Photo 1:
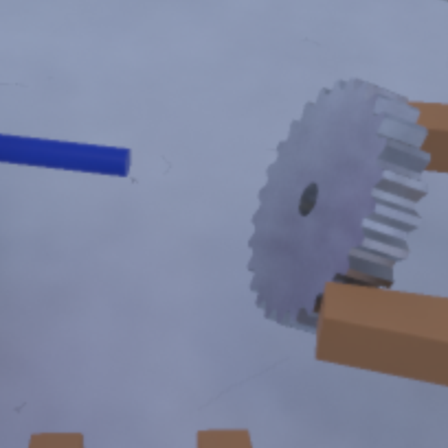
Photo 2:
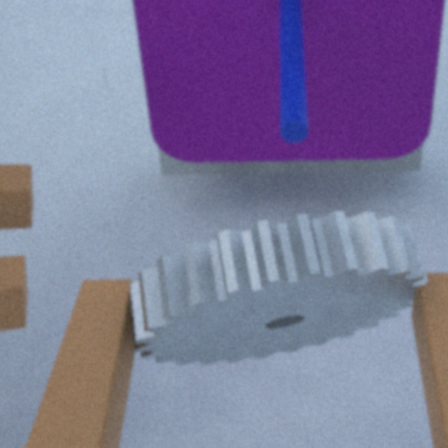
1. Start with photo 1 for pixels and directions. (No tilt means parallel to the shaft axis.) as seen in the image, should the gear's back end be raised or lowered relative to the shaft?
it should be raised.
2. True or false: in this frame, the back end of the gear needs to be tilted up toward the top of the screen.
True
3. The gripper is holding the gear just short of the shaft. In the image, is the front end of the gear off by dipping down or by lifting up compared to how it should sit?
up
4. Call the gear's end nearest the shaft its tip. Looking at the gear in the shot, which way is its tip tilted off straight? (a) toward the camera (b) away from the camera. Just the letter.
a
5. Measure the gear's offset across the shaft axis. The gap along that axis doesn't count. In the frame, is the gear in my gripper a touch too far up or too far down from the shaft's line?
down
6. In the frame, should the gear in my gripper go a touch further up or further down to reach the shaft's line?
up
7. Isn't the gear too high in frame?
No
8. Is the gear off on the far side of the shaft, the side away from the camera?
No
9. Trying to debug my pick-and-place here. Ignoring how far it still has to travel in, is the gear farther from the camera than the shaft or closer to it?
Closer
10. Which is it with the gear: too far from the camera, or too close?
Too close to the camera, 2.6 mm.
